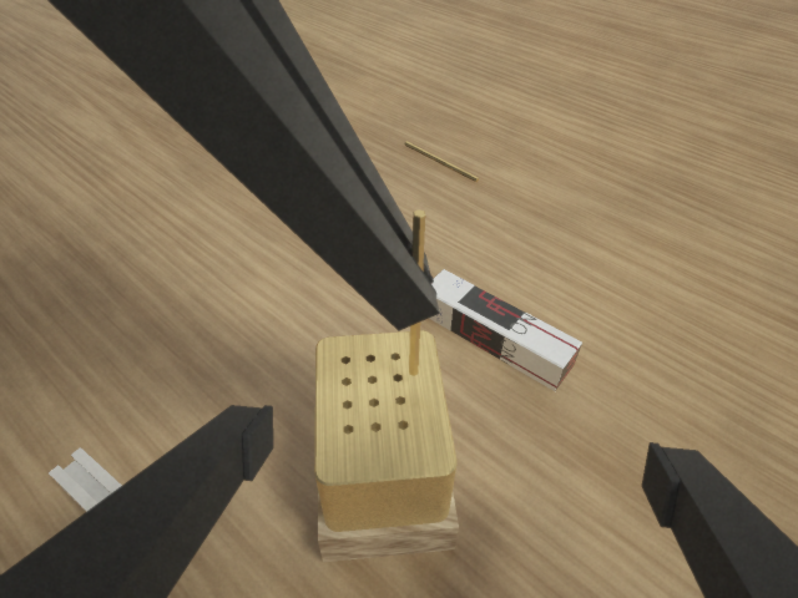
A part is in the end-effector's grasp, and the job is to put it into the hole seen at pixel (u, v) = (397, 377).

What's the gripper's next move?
Move the part 4.7 mm to the left and 2.4 mm further from the camera. Then push it straight in.
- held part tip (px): (413,372)
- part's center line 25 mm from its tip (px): (415,314)
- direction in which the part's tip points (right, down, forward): [-0.01, 0.71, 0.70]
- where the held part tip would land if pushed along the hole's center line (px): (413,384)
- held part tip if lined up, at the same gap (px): (397,365)
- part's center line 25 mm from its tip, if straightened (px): (415,315)
